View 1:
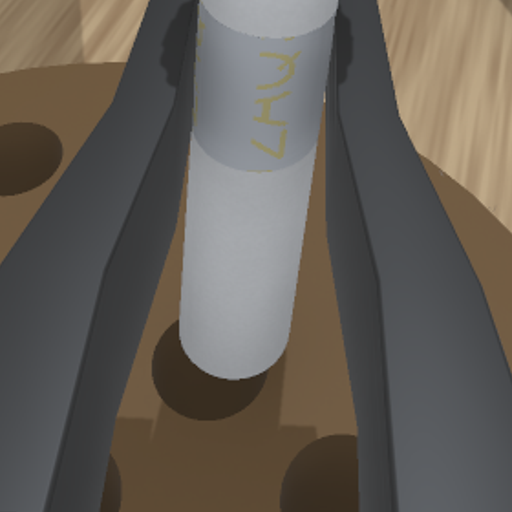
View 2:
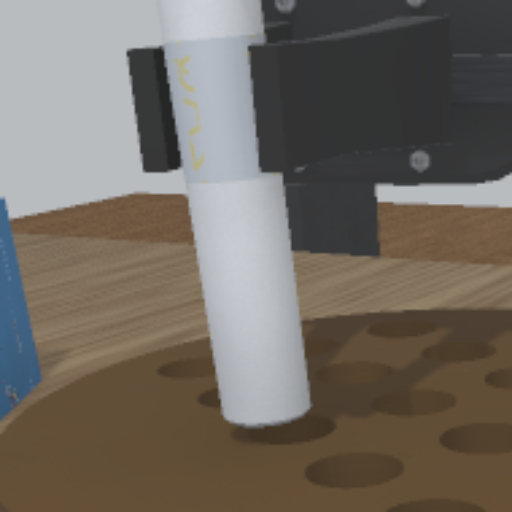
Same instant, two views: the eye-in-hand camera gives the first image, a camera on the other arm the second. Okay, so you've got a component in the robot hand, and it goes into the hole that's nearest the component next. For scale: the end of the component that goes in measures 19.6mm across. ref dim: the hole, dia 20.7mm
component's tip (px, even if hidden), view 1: (234, 328)
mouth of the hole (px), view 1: (210, 361)
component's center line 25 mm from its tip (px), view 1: (244, 232)
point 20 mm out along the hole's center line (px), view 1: (213, 287)
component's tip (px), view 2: (267, 414)
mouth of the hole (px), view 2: (291, 429)
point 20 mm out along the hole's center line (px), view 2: (282, 341)
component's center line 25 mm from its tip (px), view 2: (251, 300)
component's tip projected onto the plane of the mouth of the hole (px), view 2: (269, 433)
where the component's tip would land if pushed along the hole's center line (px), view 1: (233, 344)
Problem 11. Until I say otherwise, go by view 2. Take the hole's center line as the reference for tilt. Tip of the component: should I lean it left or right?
Left.
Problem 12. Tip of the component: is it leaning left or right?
Right.
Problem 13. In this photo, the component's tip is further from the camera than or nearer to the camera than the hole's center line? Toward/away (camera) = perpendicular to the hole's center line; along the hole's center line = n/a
nearer
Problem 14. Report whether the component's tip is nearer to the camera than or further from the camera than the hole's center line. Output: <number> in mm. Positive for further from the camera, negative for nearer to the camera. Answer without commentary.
-1.5
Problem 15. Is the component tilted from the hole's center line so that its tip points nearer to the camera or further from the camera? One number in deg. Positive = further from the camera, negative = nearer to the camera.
-1
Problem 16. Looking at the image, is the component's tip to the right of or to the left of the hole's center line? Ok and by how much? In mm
4.9 mm left
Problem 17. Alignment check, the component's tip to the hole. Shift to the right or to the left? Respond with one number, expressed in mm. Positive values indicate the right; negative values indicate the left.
4.9
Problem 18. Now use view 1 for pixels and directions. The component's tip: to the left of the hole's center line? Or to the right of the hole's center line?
right
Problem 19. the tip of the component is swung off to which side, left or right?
left
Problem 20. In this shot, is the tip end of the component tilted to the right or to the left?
It's tilted to the left.
